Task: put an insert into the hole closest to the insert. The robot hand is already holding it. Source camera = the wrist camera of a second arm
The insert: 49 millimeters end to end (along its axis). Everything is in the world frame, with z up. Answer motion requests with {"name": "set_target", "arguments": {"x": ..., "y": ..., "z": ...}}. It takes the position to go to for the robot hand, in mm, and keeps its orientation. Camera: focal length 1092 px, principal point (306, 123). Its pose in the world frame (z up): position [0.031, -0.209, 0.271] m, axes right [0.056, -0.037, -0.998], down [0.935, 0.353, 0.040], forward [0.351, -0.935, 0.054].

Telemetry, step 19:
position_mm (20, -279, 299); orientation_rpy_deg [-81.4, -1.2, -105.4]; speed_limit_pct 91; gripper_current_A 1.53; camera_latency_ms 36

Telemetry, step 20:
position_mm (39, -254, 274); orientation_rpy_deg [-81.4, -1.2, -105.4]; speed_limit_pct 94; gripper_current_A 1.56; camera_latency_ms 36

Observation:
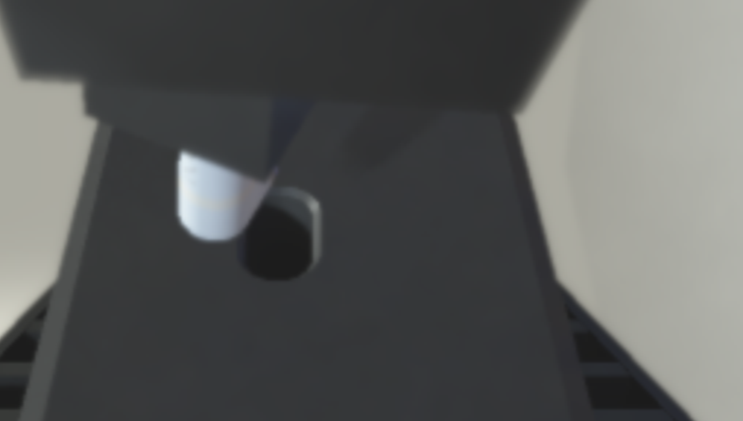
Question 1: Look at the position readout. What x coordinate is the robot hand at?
39 mm
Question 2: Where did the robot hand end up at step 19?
(20, -279, 299)
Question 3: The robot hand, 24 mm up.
{"name": "set_target", "arguments": {"x": 39, "y": -254, "z": 298}}
